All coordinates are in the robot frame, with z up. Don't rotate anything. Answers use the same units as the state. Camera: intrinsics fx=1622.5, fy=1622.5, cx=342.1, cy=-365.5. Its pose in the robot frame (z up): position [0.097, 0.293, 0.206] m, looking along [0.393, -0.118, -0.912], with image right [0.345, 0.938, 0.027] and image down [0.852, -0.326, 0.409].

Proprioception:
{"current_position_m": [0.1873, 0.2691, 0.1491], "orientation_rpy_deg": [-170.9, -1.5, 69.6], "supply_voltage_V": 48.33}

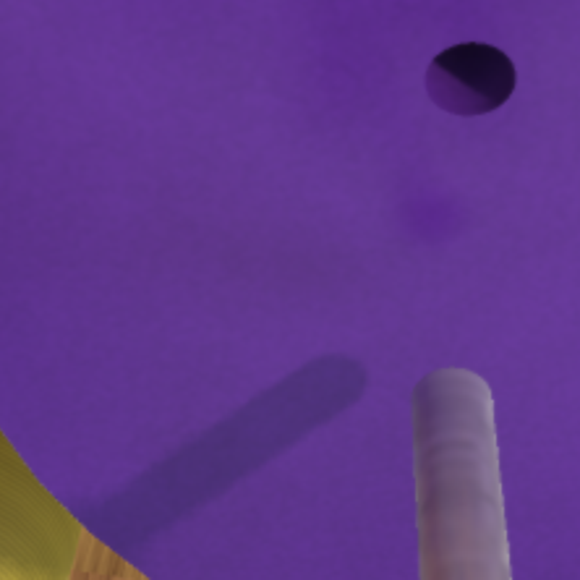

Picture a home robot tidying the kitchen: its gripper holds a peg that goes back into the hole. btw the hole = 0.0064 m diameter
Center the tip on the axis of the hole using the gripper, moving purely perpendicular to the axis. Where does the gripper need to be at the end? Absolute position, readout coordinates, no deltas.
[0.1684, 0.2776, 0.1491]

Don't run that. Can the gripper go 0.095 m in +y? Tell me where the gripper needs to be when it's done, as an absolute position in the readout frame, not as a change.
[0.1873, 0.3641, 0.1491]
